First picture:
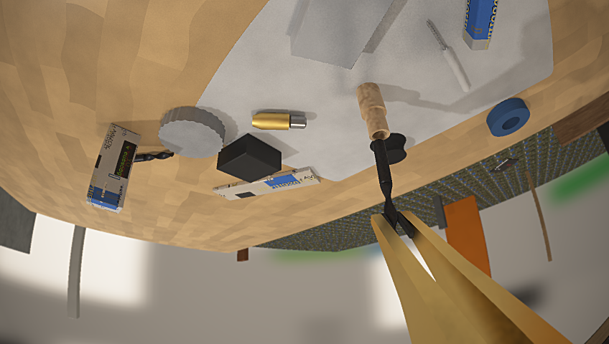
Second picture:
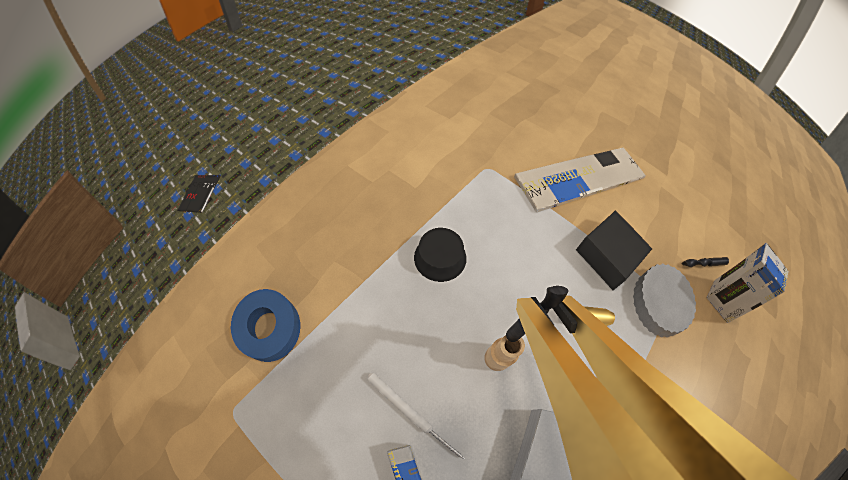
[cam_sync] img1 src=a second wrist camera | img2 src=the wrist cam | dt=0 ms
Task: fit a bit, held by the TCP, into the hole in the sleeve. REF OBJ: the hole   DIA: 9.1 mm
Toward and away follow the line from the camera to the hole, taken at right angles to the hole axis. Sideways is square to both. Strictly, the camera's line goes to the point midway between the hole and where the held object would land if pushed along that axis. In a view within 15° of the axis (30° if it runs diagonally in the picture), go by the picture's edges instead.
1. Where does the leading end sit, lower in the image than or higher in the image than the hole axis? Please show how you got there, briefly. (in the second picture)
Leading end at (512, 335), hole at (512, 345)
Gap along the axis ≈ 1.4 mm
Pushed straight in, it lands at (512, 335)
Its miss has a component of 9.4 px up in the image
Scale that way ≈ 1.72 px/mm
Offset = 9.4 / 1.72 = 5.5 mm
Answer: higher
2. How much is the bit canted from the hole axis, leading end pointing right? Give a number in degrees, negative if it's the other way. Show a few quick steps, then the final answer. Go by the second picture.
Leading end at (512, 335)
50 mm back along its center line: (543, 305)
If it were straight, that would be at (540, 306)
The difference has a component of 2.7 px right
At about 2.18 px/mm, that's 2.7 / 2.18 = 1.2 mm
Its tail end leans asin(1.2 / 50) = 1° that way, so its leading end points left
Answer: -1
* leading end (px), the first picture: (378, 141)
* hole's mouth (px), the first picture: (379, 135)
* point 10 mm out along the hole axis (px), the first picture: (382, 148)
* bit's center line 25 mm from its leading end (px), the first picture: (384, 175)
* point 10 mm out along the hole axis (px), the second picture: (517, 341)
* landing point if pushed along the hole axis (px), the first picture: (377, 140)
